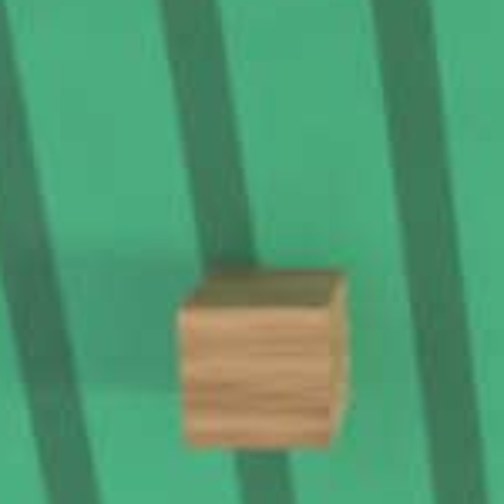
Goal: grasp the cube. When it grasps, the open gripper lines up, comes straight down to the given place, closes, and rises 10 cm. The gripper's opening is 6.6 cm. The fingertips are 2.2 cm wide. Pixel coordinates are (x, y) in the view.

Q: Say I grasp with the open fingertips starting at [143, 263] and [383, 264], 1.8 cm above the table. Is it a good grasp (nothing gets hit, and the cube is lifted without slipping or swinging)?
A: Yes.
